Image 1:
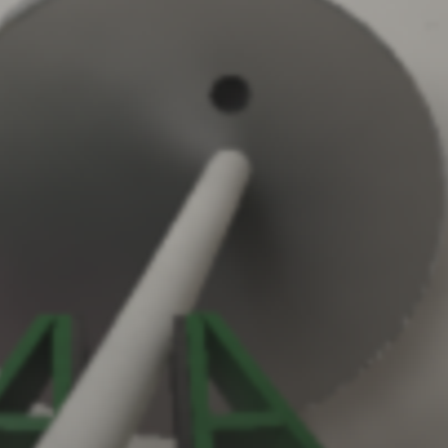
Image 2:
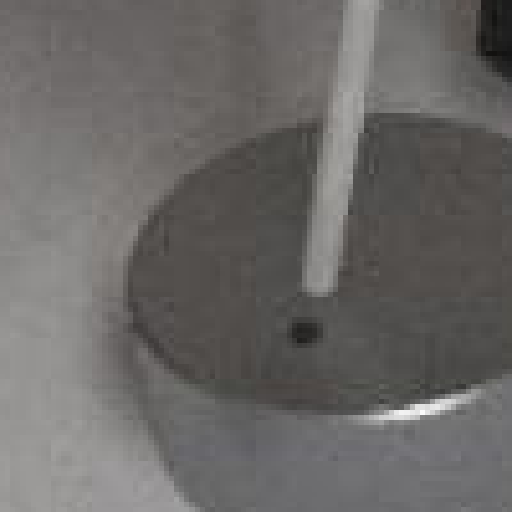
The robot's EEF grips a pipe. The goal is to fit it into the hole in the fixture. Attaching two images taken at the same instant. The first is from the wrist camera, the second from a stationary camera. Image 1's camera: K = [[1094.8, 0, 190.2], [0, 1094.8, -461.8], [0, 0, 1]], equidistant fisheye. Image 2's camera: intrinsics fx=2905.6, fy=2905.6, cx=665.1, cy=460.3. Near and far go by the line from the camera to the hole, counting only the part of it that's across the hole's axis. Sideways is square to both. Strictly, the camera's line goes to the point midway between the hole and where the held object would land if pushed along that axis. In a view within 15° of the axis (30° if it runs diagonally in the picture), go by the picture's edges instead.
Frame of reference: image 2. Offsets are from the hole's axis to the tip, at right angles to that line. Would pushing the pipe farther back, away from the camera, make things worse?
Yes

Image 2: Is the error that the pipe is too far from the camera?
Yes

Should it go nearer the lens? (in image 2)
Yes

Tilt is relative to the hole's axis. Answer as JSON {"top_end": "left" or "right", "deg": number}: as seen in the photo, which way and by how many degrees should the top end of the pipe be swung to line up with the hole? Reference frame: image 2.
{"top_end": "left", "deg": 12}

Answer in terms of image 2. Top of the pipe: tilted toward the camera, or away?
Toward

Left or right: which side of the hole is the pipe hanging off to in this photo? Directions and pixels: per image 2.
right
